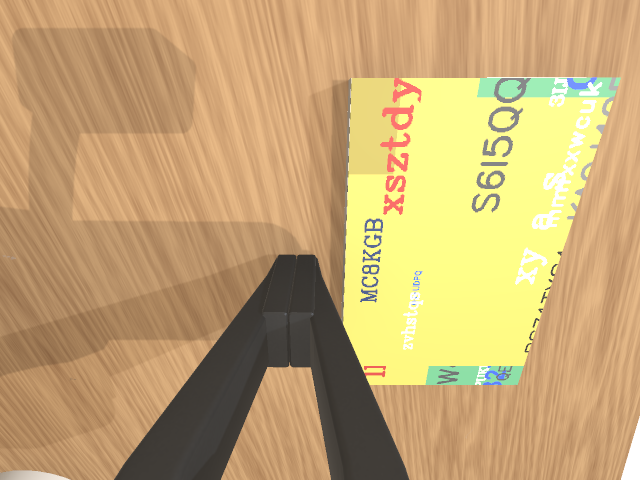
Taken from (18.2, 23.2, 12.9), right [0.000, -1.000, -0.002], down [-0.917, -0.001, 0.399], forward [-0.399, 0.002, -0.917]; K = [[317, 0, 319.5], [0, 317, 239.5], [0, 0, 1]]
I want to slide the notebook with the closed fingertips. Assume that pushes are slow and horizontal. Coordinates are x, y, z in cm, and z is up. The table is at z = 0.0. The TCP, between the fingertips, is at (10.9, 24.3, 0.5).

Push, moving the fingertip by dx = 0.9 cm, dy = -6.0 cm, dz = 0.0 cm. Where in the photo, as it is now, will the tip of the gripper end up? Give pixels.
(433, 258)

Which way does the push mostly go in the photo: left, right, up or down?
right

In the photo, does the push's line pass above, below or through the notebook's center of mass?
Through it

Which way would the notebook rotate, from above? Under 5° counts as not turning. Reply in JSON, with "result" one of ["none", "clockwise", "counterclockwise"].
{"result": "none"}

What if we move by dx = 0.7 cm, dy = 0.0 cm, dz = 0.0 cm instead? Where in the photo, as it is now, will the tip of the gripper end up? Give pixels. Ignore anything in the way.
(296, 262)

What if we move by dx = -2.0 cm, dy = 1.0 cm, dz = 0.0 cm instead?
(277, 313)
